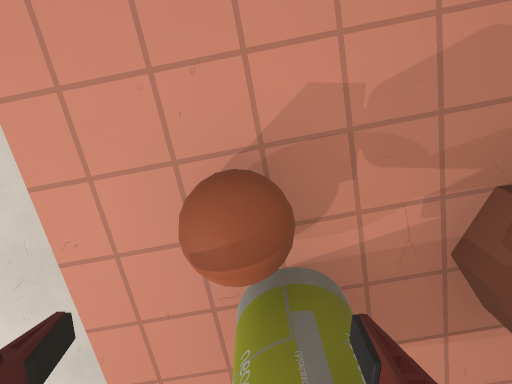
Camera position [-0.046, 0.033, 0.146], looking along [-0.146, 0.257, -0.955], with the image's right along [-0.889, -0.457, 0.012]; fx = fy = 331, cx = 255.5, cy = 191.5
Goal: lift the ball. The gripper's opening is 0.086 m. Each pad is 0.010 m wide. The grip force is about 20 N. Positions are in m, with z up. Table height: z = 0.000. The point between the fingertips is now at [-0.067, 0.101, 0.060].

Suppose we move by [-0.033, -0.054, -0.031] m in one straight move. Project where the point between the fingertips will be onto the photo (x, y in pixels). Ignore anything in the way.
[363, 194]

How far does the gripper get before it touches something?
About 0.046 m
